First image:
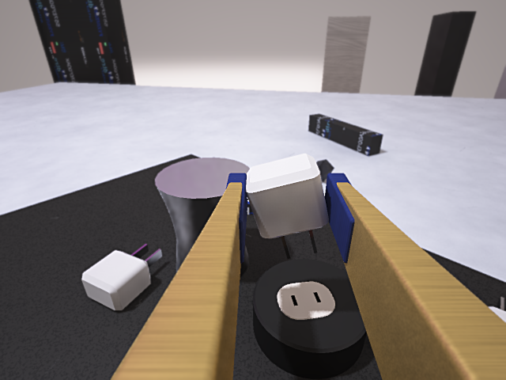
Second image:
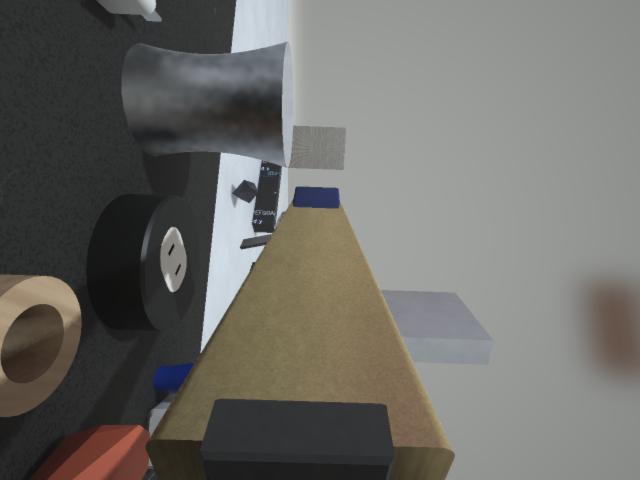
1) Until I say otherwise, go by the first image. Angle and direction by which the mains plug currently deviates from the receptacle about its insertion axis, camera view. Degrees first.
10° clockwise

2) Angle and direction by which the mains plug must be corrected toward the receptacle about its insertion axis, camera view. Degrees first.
10° counterclockwise

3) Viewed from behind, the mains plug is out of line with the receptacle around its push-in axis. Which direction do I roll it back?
Counterclockwise

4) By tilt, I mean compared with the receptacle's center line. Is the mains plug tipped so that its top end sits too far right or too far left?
left

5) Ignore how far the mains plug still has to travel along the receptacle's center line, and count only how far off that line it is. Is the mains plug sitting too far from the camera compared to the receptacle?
No

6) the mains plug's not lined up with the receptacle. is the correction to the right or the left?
to the right

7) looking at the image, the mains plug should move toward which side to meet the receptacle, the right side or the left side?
the right side

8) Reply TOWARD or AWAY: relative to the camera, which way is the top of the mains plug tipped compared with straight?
TOWARD
